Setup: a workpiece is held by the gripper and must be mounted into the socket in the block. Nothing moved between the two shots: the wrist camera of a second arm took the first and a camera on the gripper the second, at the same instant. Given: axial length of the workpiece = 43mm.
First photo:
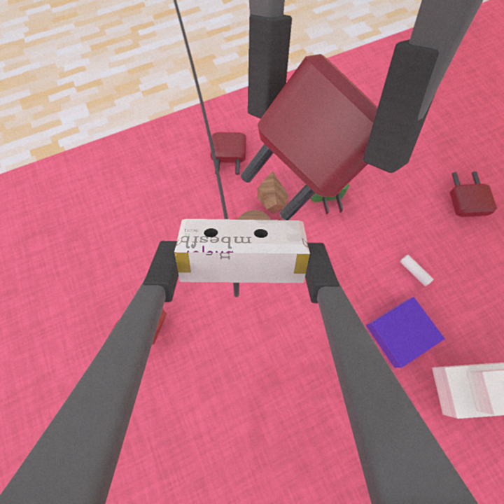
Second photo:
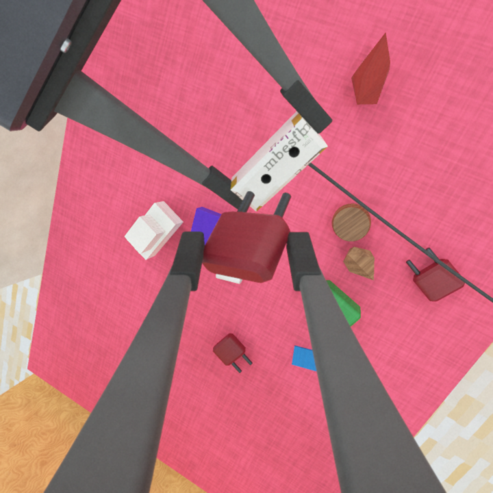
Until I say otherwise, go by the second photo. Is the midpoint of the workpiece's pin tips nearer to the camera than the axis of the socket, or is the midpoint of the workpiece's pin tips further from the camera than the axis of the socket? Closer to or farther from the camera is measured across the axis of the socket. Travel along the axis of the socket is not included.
further

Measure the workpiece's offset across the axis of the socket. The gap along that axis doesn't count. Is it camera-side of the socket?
No.

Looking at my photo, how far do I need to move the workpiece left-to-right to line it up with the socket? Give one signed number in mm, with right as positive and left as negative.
+8 mm

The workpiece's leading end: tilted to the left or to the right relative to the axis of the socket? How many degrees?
27° right

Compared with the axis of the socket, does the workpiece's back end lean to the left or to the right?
left

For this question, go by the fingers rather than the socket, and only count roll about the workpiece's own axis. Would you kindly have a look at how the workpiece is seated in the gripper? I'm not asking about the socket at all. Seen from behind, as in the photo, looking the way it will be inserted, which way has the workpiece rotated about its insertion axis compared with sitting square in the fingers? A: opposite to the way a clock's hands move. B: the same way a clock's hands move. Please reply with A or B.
A

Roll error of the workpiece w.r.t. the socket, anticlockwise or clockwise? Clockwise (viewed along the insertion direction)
clockwise

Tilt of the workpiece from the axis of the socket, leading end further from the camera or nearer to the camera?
nearer

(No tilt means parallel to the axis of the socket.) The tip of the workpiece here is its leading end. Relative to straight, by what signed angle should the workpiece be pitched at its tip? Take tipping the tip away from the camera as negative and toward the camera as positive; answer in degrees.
-21°
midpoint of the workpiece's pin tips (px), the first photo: (264, 198)
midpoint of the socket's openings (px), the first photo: (235, 233)
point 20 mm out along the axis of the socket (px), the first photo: (235, 187)
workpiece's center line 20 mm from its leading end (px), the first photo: (301, 154)
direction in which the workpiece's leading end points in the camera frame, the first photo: [-0.58, 0.60, 0.55]
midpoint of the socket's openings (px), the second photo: (279, 165)
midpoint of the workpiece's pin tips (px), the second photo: (268, 194)
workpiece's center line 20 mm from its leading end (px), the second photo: (252, 227)
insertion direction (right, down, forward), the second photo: [0.00, -0.58, 0.82]
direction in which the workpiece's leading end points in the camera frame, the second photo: [0.38, -0.81, 0.44]
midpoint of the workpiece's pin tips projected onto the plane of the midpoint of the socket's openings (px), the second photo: (266, 180)
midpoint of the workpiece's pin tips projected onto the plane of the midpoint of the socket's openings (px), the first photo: (262, 231)

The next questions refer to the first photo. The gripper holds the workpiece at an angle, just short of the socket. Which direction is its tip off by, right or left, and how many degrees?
Left, 34 degrees

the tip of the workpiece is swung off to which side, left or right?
left
